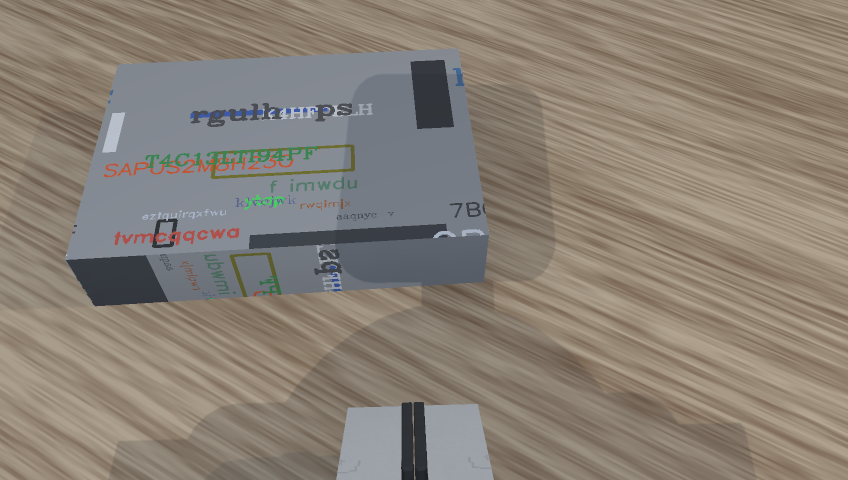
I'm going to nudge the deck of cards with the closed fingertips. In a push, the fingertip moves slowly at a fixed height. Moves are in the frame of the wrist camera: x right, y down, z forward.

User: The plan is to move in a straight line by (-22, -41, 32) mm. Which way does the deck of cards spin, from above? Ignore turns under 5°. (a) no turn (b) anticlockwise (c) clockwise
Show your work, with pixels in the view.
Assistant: The push goes from (413, 433) to (310, 198).
In the view, it goes mostly up.
The center of mass is at (290, 167). Projected to the push's height, it's at (288, 157).
The push's line passes through the center of mass.
Pushing up, through the center of mass, slides it with almost no turn.
Answer: a
